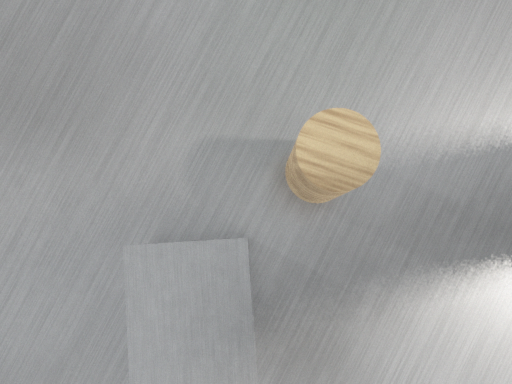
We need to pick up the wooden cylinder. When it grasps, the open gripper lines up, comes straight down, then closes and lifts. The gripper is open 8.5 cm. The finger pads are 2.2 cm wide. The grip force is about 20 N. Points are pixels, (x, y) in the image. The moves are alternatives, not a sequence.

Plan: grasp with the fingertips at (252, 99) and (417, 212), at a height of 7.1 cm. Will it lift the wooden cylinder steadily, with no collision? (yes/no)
yes

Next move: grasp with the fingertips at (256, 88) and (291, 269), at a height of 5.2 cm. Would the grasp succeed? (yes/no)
no

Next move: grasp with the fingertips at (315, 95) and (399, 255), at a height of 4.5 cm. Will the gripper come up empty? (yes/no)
no
